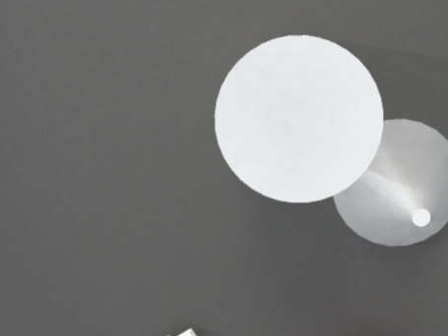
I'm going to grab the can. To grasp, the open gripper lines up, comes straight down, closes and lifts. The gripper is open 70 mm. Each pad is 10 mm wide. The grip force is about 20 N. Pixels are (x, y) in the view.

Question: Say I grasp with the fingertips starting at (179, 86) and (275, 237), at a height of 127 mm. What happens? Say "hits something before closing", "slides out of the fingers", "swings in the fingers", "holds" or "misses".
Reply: misses
